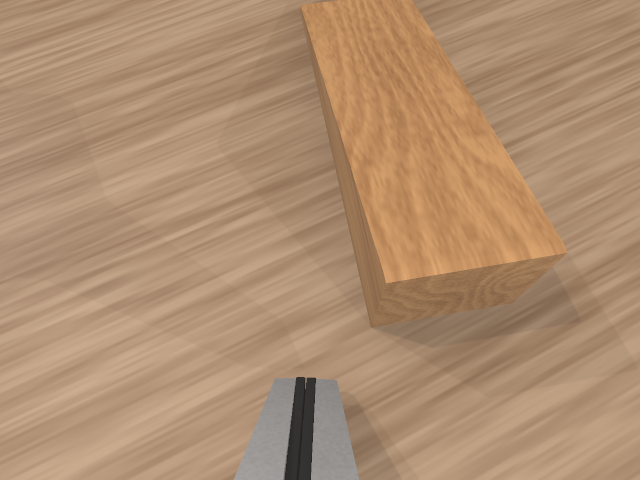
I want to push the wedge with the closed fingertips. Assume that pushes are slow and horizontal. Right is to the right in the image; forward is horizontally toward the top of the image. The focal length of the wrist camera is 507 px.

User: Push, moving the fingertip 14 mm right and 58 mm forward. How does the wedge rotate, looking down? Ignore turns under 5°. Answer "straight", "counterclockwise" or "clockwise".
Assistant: straight

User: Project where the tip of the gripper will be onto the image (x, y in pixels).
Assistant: (365, 146)

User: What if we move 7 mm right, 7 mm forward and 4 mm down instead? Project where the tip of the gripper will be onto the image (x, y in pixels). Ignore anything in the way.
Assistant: (338, 358)
